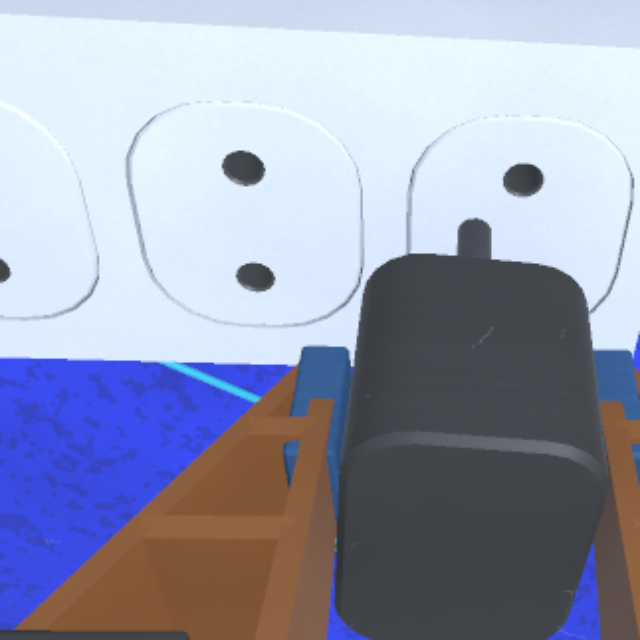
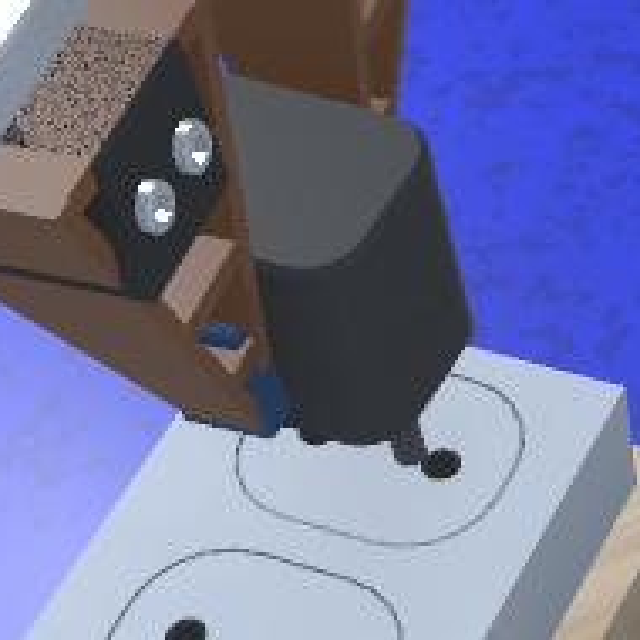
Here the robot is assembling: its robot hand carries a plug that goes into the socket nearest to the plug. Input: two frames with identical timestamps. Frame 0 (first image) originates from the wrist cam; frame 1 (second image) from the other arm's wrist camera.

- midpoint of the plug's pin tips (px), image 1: (466, 286)
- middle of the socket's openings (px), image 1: (516, 235)
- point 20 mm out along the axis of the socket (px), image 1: (525, 332)
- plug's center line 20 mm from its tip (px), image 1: (465, 391)
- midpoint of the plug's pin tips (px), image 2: (348, 437)
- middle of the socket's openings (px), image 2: (379, 447)
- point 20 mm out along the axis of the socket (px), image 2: (348, 337)
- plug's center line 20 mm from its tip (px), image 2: (310, 324)
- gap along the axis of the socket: 9.8 mm
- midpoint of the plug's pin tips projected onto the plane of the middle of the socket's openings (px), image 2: (363, 488)
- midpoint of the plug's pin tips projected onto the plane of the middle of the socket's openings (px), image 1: (465, 241)
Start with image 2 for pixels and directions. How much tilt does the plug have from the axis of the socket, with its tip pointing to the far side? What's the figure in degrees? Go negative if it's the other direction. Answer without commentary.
1
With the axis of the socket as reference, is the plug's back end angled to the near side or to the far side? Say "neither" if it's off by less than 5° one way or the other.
neither
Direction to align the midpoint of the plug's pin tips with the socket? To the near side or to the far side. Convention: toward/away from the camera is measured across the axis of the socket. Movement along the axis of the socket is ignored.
far side
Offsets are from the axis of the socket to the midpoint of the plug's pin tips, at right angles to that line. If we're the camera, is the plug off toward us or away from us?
toward us
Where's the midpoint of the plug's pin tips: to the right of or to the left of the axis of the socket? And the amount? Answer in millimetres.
3.5 mm left
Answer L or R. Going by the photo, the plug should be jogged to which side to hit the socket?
R
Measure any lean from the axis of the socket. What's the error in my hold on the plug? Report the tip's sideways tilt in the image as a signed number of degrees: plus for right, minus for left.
2°
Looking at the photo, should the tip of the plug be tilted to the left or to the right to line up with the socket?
To the left.
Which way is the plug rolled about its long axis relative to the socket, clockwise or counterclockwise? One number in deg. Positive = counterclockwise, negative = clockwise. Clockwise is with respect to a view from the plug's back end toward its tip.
-3
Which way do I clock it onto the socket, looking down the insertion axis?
Counterclockwise
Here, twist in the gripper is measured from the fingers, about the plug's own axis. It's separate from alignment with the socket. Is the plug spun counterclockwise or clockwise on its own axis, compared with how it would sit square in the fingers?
clockwise
